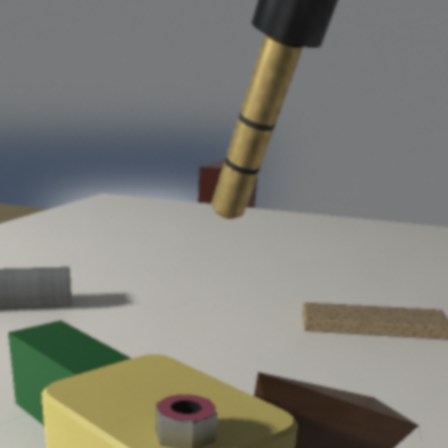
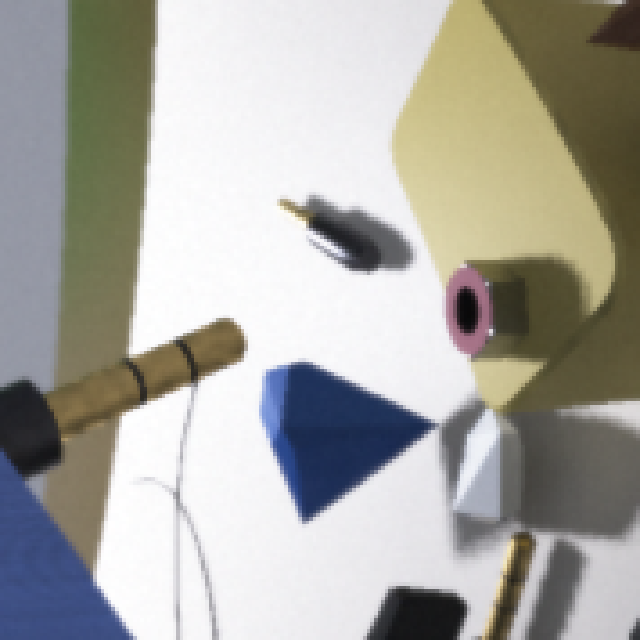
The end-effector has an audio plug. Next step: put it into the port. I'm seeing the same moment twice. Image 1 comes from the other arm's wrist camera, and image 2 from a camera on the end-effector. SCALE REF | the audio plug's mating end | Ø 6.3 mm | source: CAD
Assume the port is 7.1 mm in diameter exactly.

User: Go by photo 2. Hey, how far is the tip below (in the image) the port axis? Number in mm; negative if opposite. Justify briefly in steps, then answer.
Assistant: Tip at [237, 336], port at [467, 310]
Gap along the axis ≈ 41.3 mm
Pushed straight in, it lands at [488, 323]
Its miss has a component of 13.6 px toward the bottom of the picture
Scale that way ≈ 7.04 px/mm
Offset = 13.6 / 7.04 = 1.9 mm
Answer: +1.9
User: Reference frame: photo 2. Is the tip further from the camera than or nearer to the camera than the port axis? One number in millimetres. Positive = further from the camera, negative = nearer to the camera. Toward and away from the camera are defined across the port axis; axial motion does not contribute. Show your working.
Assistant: Photo 2: tip at [237, 336], port at [467, 310]
Photo 1: tip at [226, 213], port at [186, 407]
Let g be the gap along the axis, d the offset away from photo 2's camera, and s the offset downward in photo 2
s ≈ 1.9 mm
In photo 2 it looks 30.7 mm out along the axis: 0.82 g + 0.57 d = 30.7
In photo 1 it looks 6.0 mm across the axis (right is positive): -0.98 d + 0.21 s = 6.0
Solving: g = 41.4 mm, d = -5.7 mm
Answer: -5.7
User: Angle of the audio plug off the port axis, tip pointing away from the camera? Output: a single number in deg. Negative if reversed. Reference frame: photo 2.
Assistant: +11
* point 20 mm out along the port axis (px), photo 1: [189, 320]
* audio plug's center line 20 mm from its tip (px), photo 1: [263, 101]
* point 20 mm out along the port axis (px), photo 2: [356, 315]
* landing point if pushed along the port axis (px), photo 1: [213, 409]
